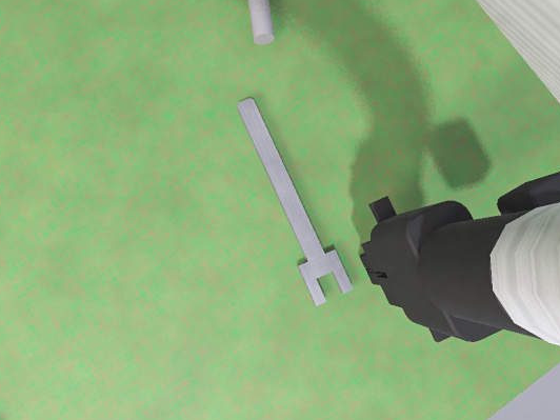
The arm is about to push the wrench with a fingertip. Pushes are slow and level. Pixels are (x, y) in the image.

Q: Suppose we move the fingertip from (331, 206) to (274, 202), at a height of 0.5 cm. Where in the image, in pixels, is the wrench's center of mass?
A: (291, 205)

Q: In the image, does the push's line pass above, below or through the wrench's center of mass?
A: Through it

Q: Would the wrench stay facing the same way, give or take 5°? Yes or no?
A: Yes
